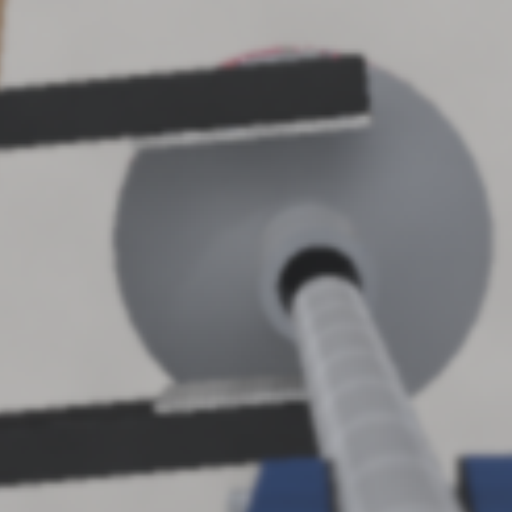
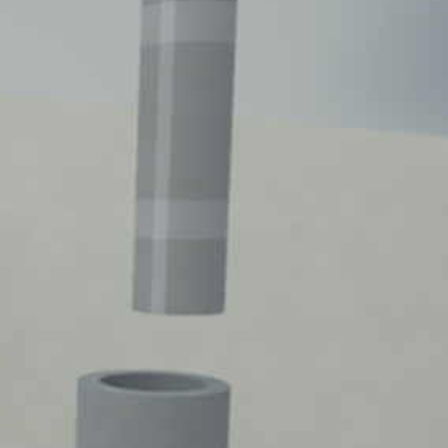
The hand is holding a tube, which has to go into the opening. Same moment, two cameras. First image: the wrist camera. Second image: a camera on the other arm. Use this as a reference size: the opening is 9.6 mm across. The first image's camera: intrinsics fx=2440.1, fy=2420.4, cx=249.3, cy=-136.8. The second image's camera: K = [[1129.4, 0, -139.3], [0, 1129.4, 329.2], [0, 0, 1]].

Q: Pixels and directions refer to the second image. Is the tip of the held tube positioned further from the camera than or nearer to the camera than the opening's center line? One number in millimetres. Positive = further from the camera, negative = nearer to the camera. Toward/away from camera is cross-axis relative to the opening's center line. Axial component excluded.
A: 1.1

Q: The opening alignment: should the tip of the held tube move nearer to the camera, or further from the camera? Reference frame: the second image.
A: Nearer

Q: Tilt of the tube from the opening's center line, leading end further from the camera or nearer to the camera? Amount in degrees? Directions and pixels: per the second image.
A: 0 degrees

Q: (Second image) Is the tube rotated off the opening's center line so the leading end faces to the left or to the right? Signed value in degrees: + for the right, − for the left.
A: 0
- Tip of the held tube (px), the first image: (328, 313)
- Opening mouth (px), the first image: (319, 287)
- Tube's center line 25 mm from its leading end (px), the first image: (339, 344)
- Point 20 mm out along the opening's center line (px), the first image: (327, 309)
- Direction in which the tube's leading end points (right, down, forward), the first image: [-0.01, 0.06, 1.00]
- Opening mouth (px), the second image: (152, 382)
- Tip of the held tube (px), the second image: (177, 310)
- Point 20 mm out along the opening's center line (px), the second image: (160, 159)
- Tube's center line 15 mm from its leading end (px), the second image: (183, 142)
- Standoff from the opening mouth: 6.5 mm
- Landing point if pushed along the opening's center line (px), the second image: (175, 381)
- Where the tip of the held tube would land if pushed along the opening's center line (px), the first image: (326, 305)

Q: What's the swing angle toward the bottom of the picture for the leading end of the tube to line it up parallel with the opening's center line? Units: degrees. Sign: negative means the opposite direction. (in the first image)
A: 0

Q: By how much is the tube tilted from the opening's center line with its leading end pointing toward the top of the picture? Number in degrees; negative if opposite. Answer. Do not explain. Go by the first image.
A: 0
